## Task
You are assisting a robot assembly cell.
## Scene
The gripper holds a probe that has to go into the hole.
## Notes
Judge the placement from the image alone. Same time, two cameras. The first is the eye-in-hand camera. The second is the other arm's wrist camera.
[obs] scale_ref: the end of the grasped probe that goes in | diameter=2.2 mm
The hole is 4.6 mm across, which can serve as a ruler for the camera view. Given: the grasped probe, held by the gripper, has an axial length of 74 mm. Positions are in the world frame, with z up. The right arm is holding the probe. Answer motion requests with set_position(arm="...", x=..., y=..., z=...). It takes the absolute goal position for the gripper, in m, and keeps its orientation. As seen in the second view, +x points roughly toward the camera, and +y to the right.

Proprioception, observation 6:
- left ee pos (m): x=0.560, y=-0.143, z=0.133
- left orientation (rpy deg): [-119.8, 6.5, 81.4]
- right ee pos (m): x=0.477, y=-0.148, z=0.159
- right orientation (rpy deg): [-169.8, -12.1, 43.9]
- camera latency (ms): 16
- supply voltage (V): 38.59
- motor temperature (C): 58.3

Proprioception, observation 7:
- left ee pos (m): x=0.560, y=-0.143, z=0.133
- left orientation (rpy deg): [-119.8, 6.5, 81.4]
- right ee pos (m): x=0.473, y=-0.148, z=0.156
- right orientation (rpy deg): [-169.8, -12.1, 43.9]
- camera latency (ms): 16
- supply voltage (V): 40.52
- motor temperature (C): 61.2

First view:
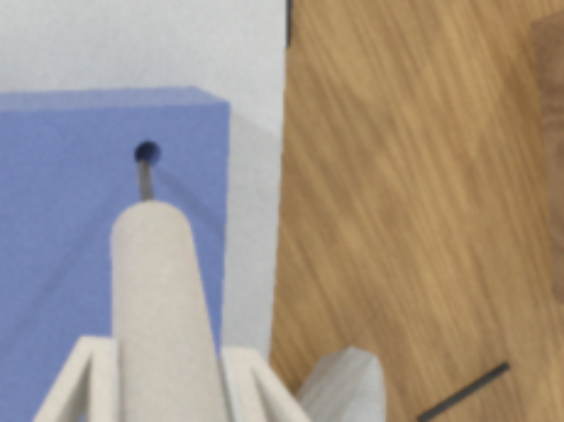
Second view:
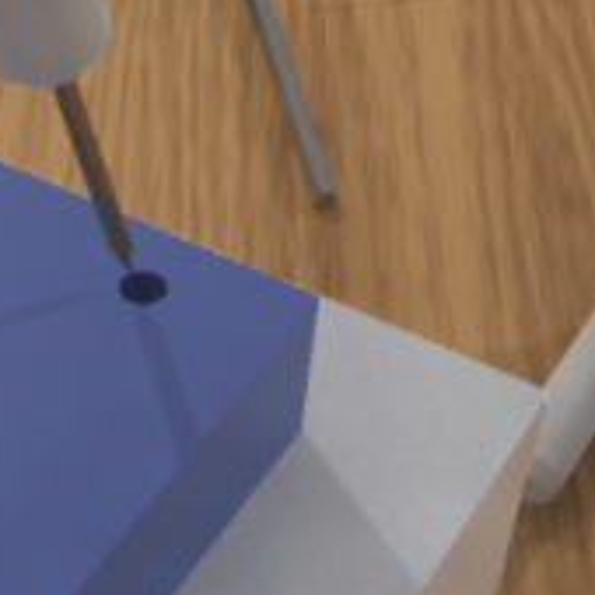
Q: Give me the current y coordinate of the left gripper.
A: -0.143 m
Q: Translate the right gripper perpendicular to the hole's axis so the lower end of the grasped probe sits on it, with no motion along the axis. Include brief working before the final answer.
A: Now at x=0.473, y=-0.148, z=0.156
Move by x=0.001, y=0.001, z=0.000
x: 0.473 + 0.001 = 0.474
y: -0.148 + 0.001 = -0.147
z: 0.156 + 0.000 = 0.156
Final answer: set_position(arm="right", x=0.474, y=-0.147, z=0.156)
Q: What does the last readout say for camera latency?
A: 16 ms
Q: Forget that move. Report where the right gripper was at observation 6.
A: x=0.477, y=-0.148, z=0.159
